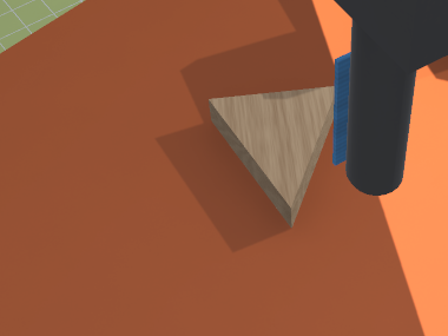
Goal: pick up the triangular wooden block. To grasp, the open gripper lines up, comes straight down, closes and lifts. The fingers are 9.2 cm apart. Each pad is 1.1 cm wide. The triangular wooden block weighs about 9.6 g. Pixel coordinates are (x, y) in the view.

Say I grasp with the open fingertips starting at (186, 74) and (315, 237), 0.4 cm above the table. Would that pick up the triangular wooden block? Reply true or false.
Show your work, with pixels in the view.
Way in: clear.
The fingers overlap it by 0.8 cm from their tips.
Width at the pads: 5.8 cm
Once gripped, the pads press on it head-on.
Weight: about 9.6 g
Center of mass: (279, 139), 1.3 cm horizontally from the middle of where it's gripped
The pads can hold that.
Answer: true
